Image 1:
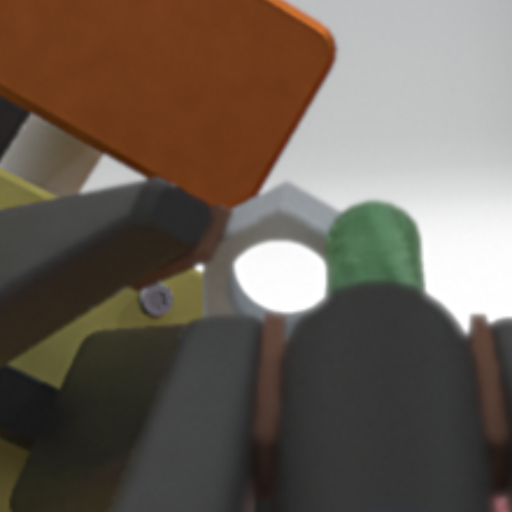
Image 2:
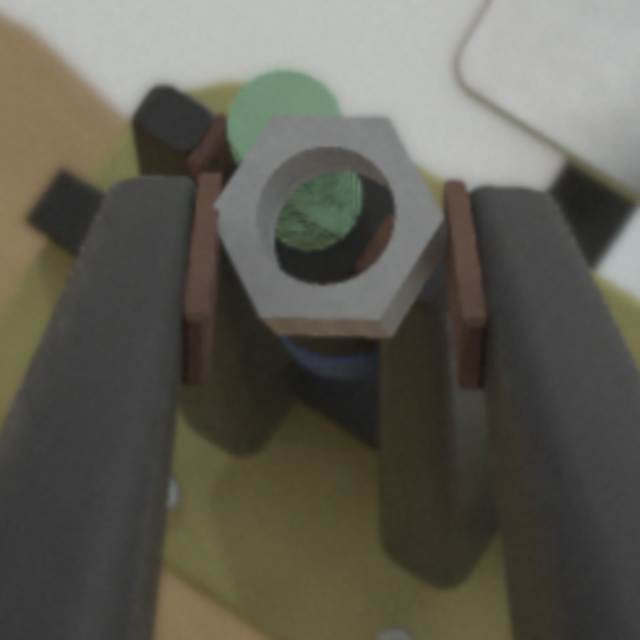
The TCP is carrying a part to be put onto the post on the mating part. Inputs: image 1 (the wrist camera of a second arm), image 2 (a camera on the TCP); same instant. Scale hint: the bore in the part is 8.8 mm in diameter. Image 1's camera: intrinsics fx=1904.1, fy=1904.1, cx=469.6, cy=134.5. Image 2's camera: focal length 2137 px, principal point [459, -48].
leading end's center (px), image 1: [280, 291]
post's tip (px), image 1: [373, 243]
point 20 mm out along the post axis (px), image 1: [370, 158]
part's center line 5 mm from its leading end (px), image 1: [285, 270]
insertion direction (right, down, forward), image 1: [0.06, 0.33, -0.94]
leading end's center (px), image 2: [340, 237]
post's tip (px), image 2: [284, 122]
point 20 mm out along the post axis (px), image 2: [251, 29]
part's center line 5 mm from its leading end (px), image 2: [329, 221]
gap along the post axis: 0.6 mm
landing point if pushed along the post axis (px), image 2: [340, 239]
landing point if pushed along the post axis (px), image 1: [280, 294]

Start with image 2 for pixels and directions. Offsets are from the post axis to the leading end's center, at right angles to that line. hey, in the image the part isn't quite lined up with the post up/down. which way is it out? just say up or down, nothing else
down

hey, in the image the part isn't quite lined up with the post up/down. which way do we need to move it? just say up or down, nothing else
up

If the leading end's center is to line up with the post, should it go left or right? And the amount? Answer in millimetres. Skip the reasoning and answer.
left, 4.0 mm

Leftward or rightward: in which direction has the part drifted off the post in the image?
Rightward
